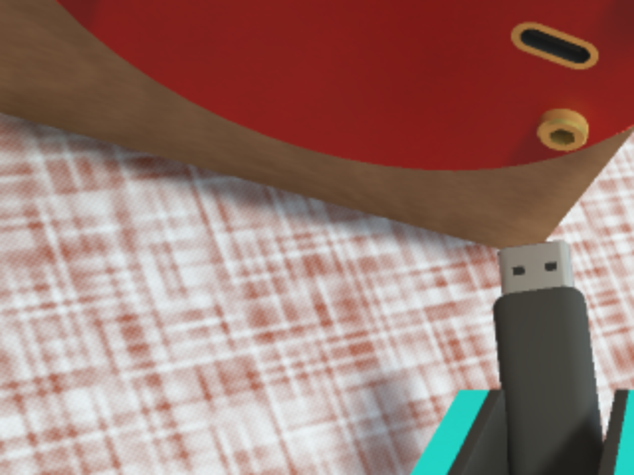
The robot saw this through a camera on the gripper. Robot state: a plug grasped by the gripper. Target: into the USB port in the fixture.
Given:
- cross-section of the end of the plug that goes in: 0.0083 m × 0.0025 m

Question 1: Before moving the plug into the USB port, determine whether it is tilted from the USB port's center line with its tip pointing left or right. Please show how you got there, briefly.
Tip at (533, 247)
20 mm back along its center line: (551, 409)
If it were straight, that would be at (522, 406)
The difference has a component of 29.0 px right
At about 9.27 px/mm, that's 29.0 / 9.27 = 3.1 mm
Its rear end leans asin(3.1 / 20) = 9° that way, so its tip points left
So: left
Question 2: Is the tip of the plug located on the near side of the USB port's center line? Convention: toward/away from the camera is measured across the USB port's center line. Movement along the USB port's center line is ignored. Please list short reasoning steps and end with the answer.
Tip at (533, 247), USB port at (555, 46)
Gap along the axis ≈ 26.8 mm
Pushed straight in, it lands at (545, 61)
Its miss has a component of 15.8 px to the far side
Scale that way ≈ 5.58 px/mm
Offset = 15.8 / 5.58 = 2.8 mm
So: no
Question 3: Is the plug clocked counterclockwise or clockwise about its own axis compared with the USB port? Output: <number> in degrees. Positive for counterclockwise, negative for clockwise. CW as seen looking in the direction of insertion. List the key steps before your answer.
Across its tip, its midline runs from (498, 252) to (568, 243)
Matched to the USB port, that would run from (499, 243) to (566, 251)
So it's rolled about 30° counterclockwise
So: 30
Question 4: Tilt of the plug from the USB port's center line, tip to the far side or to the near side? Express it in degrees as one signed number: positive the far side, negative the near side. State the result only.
-3
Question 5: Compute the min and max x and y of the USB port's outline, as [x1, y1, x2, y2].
[519, 28, 590, 63]
